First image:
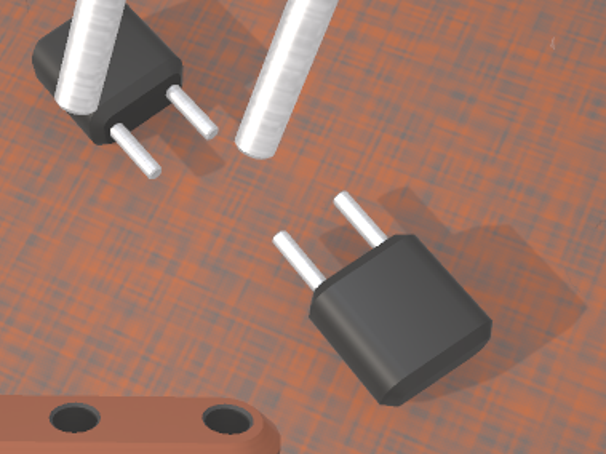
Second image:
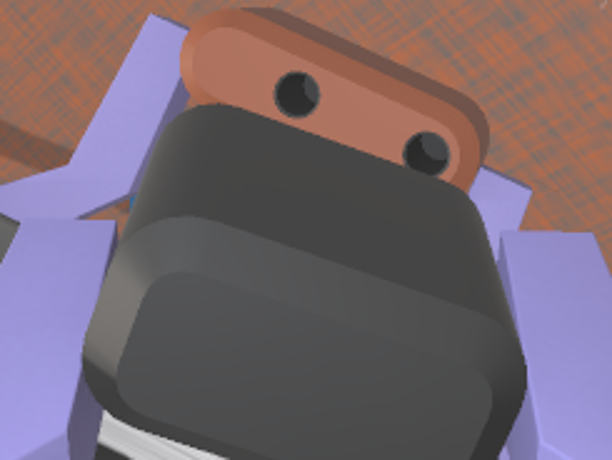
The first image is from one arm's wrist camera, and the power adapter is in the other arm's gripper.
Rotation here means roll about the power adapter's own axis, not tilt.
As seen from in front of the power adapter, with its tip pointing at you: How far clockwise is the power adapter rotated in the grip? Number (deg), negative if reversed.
-18.9
